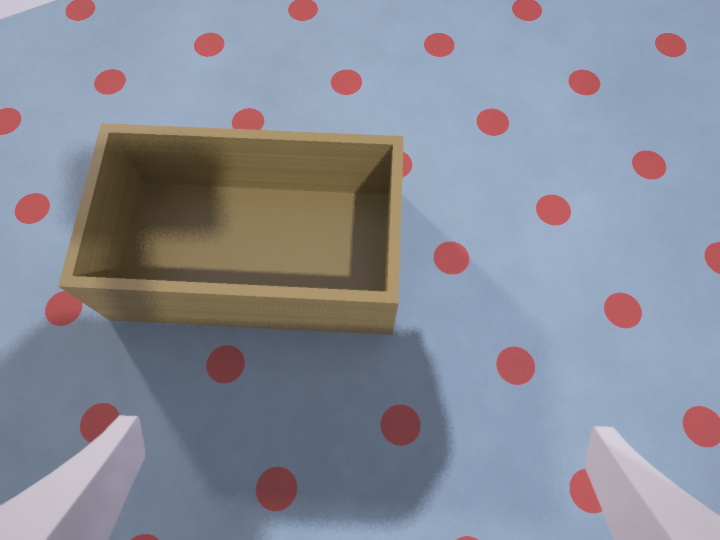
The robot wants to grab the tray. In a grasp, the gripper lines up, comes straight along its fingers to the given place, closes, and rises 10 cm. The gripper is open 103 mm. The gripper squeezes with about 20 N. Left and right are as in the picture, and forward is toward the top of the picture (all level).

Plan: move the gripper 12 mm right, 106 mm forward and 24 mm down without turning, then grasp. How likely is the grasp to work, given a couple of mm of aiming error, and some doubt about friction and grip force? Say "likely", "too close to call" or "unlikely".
unlikely
